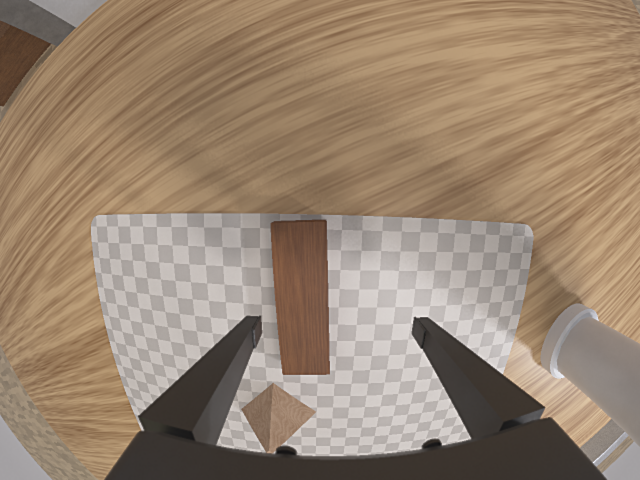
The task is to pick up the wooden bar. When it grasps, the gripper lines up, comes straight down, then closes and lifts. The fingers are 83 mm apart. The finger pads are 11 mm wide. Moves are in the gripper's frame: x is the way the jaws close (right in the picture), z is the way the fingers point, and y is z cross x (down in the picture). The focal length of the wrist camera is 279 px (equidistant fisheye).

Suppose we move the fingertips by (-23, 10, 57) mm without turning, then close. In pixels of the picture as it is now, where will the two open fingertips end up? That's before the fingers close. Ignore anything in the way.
(248, 301) and (358, 304)

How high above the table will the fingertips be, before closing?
12 mm

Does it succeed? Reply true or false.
true

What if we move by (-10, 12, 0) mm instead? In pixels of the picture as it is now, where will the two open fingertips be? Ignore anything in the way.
(245, 341) and (392, 344)

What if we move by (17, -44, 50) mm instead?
(300, 232) and (419, 234)

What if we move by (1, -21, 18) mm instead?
(269, 278) and (409, 280)

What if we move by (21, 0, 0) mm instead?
(299, 326) and (445, 323)
